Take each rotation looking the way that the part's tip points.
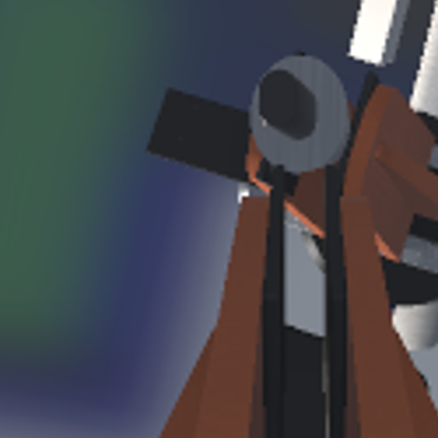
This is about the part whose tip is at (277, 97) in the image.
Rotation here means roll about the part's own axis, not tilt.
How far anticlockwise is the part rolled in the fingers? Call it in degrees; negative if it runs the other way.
-15.6
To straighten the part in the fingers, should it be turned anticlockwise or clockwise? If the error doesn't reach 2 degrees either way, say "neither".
Anticlockwise
